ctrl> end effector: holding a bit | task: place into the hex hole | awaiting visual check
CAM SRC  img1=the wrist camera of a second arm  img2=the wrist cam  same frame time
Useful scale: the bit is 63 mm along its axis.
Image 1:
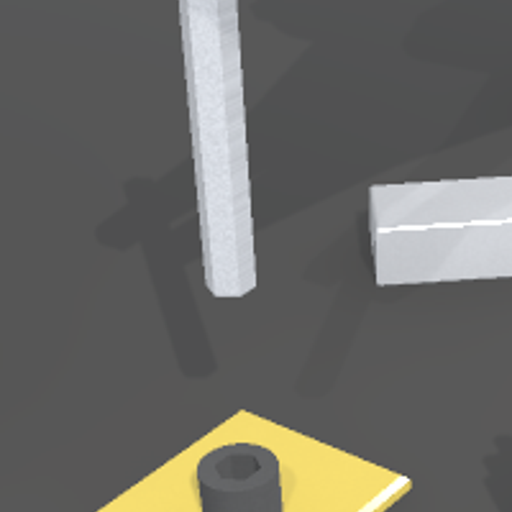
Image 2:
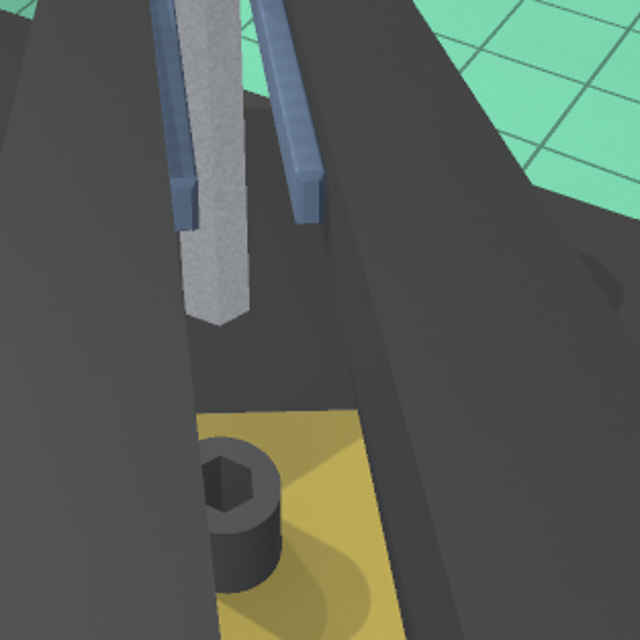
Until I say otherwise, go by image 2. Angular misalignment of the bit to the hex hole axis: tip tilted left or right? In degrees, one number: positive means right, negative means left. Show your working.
Tip at (216, 301)
30 mm back along its center line: (204, 48)
If it were straight, that would be at (208, 43)
The difference has a component of 3.5 px left
At about 11.69 px/mm, that's 3.5 / 11.69 = 0.3 mm
Its top leans asin(0.3 / 30) = 1° that way, so its tip points right
Final answer: 1
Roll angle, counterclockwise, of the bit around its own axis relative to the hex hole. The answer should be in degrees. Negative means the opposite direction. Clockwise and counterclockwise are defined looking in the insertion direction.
2
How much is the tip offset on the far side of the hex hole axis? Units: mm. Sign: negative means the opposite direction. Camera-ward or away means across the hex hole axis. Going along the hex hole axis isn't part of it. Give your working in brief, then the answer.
Image 2: tip at (216, 301), hex hole at (222, 483)
Image 1: tip at (231, 288), hex hole at (237, 466)
Let g be the gap along the axis, d the offset away from image 2's camera, and s the offset to the right in image 2
s ≈ -0.1 mm
In image 2 it looks 16.1 mm out along the axis: 0.64 g + 0.77 d = 16.1
In image 1 it looks 24.1 mm out along the axis: 0.82 g - 0.39 d + 0.43 s = 24.1
Solving: g = 28.2 mm, d = -2.6 mm
Final answer: -2.6
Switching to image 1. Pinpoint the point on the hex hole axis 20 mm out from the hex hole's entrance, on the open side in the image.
(224, 349)
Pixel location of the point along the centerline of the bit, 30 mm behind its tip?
(212, 62)
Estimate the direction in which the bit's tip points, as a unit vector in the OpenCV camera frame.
[0.05, 0.77, 0.64]
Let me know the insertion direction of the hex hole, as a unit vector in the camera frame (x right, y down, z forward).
[0.07, 0.76, 0.64]
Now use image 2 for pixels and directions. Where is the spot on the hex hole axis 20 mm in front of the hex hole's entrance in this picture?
(218, 345)
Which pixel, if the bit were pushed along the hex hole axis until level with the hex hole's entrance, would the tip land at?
(222, 504)
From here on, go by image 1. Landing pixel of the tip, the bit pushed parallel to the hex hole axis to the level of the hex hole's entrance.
(249, 458)
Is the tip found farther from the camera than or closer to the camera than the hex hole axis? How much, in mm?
Farther, 1.7 mm
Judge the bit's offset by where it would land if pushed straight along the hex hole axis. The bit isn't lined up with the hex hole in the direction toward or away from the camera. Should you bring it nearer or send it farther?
Nearer
